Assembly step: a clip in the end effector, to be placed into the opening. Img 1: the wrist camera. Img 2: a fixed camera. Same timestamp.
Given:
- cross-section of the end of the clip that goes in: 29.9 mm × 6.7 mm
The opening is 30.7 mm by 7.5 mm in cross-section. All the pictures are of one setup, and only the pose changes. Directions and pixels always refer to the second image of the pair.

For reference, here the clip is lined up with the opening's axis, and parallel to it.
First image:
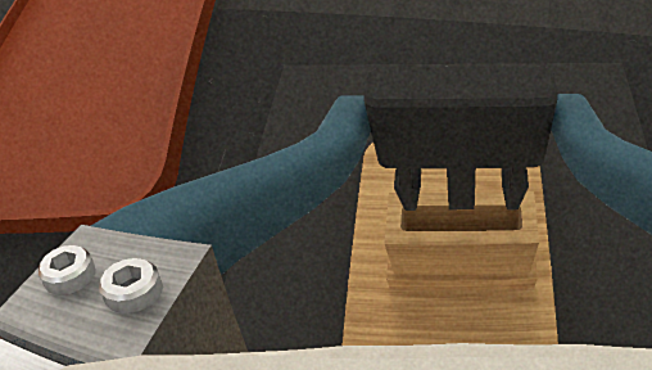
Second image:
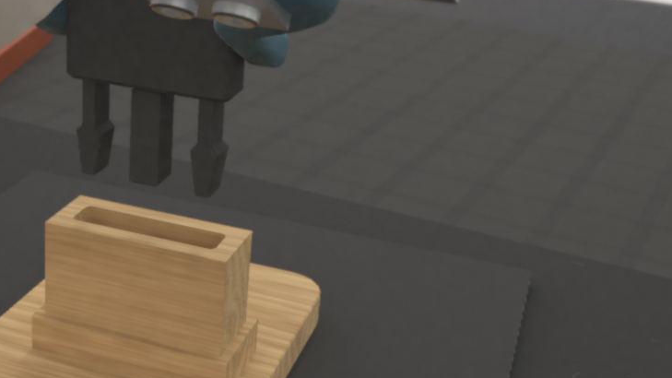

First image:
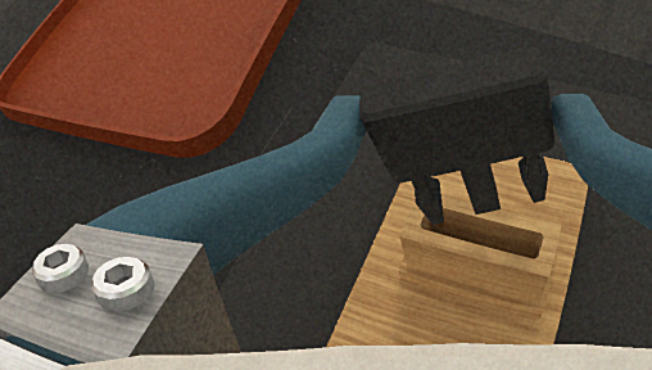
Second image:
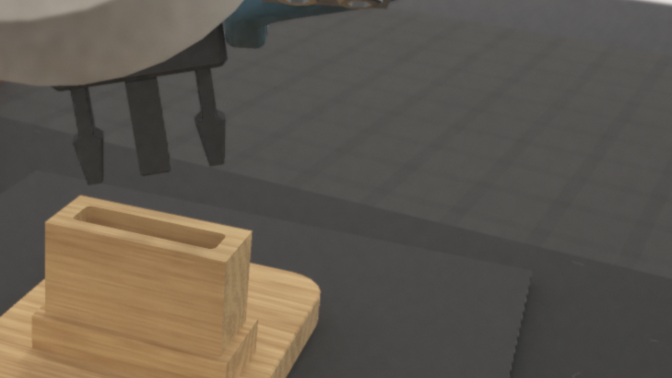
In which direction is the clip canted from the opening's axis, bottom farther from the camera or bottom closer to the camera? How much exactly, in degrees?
4° closer
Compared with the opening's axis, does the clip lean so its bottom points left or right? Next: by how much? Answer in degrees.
11° right
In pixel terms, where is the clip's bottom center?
(155, 169)
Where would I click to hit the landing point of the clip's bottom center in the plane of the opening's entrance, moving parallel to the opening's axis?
(154, 222)
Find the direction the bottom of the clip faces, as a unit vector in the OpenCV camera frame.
[0.14, 0.95, 0.27]

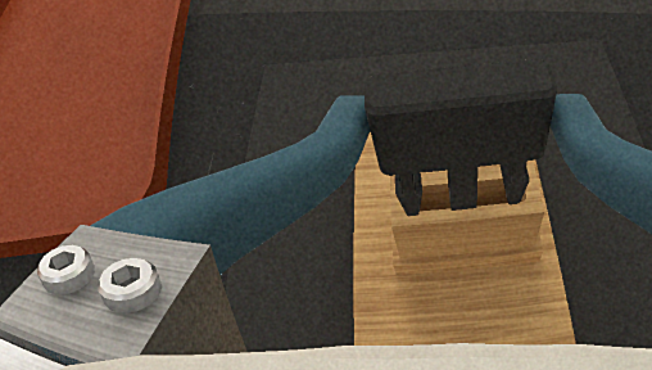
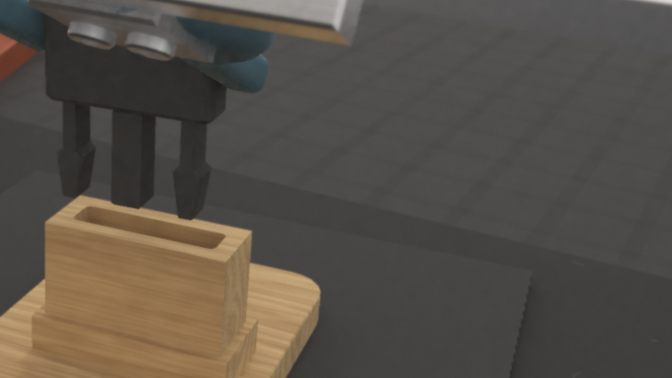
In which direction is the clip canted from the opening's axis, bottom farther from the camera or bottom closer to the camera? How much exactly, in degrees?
0°
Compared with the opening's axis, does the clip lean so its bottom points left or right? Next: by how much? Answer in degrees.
0°
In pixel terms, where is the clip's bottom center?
(132, 201)
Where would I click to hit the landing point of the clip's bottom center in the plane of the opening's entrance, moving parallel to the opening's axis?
(131, 235)
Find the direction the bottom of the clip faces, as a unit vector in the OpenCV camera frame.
[-0.04, 0.94, 0.33]

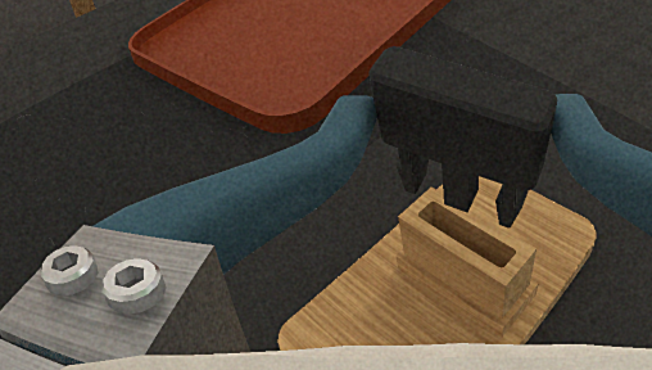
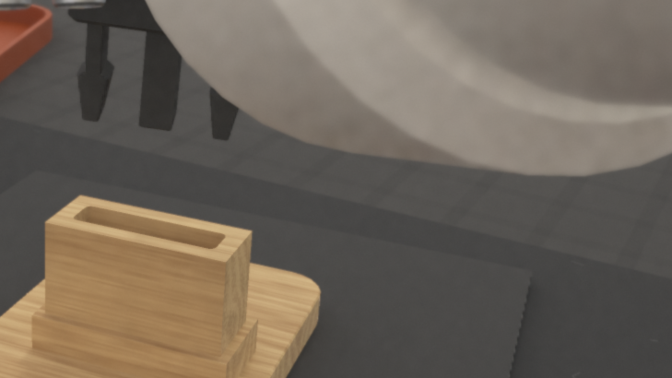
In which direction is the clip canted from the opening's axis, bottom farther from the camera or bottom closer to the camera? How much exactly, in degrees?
10° farther
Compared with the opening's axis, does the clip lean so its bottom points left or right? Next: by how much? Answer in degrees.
3° left
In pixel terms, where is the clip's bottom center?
(157, 121)
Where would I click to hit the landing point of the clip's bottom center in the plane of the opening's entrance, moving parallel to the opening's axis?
(153, 244)
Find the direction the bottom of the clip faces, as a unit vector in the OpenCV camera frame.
[-0.10, 0.87, 0.48]

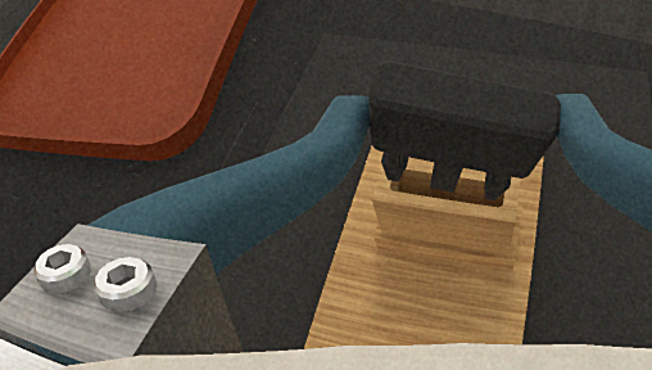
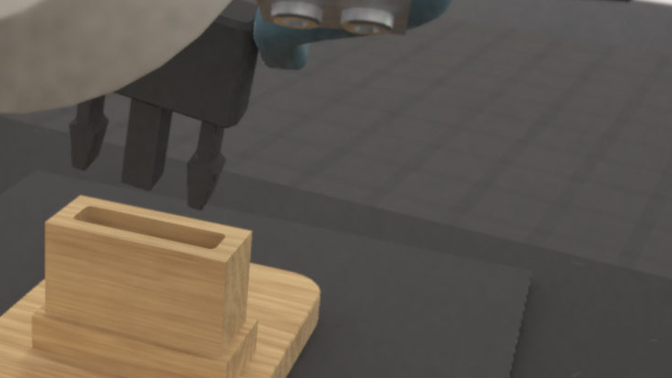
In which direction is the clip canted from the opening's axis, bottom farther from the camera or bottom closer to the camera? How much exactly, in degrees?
13° farther
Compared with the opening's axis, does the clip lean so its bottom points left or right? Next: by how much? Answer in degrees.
5° left
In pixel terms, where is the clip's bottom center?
(142, 179)
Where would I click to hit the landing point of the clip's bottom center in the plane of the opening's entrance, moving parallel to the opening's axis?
(140, 235)
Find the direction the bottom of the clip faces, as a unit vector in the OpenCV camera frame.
[-0.14, 0.83, 0.53]

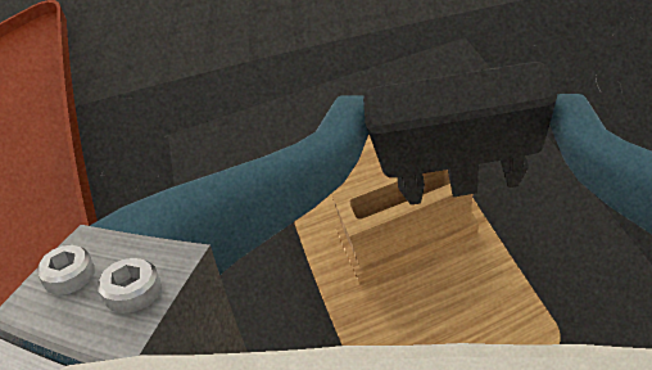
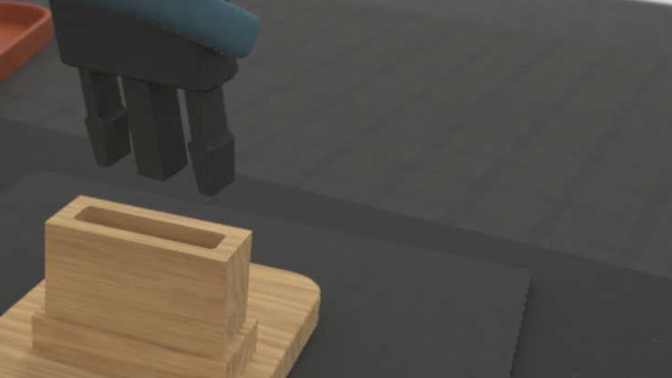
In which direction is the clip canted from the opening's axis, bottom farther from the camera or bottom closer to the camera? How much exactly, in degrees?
6° farther
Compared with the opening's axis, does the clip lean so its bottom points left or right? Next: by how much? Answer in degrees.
10° right
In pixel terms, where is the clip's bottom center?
(163, 171)
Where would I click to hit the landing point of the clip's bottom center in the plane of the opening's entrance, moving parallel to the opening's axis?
(159, 273)
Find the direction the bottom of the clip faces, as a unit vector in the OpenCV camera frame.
[0.13, 0.89, 0.43]
